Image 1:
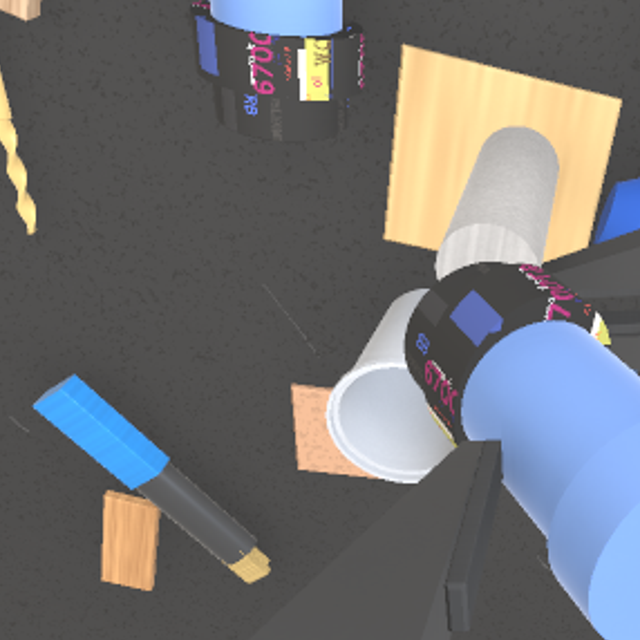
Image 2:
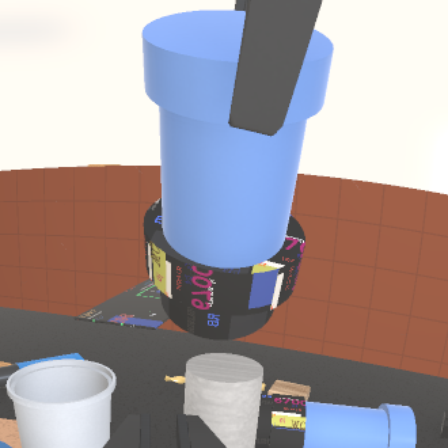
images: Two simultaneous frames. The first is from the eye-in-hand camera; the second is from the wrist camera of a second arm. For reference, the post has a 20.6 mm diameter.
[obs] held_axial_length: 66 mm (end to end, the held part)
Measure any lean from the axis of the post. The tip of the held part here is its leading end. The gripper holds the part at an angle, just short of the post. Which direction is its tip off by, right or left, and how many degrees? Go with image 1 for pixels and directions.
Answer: Left, 31 degrees
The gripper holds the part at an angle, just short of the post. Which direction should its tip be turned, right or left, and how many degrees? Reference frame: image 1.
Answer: Right, 31 degrees
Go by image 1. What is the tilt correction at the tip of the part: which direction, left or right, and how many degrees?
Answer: Right, 31°
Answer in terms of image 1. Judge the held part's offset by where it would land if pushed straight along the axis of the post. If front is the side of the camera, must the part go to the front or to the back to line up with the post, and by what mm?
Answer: To the front, 2.6 mm.
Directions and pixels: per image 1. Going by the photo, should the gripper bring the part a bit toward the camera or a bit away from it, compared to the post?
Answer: A bit toward the camera, 2.6 mm.
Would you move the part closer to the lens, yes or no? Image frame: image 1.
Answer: Yes
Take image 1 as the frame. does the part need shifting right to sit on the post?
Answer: no
